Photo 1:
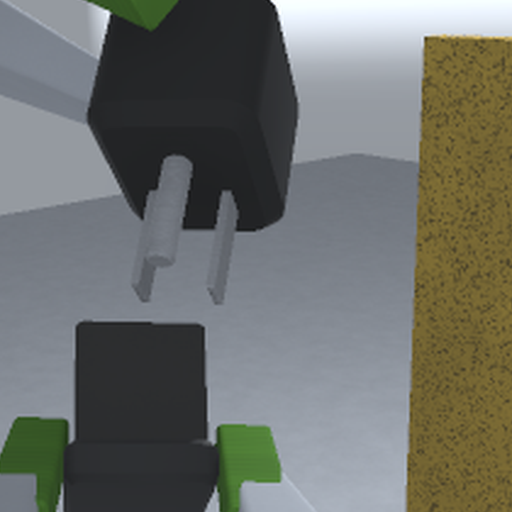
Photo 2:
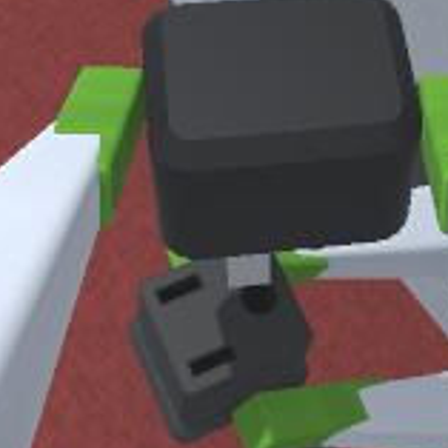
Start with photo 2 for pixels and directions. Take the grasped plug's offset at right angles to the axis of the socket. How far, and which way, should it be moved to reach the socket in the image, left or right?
6 mm left
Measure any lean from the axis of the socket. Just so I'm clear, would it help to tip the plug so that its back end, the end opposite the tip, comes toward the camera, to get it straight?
Yes
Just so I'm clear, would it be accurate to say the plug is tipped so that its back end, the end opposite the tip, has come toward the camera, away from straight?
No
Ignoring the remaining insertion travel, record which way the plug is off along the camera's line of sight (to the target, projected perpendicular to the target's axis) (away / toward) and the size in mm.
Away, 10 mm
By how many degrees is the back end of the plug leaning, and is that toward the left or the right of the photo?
6°, toward the left.
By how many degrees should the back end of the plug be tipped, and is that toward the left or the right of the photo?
6°, toward the right.
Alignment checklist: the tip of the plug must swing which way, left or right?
left
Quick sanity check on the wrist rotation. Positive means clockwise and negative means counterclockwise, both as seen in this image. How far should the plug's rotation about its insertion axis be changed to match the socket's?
-20°
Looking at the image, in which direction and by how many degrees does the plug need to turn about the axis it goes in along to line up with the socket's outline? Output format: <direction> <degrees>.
counterclockwise 20
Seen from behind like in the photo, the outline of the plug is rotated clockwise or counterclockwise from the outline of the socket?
clockwise
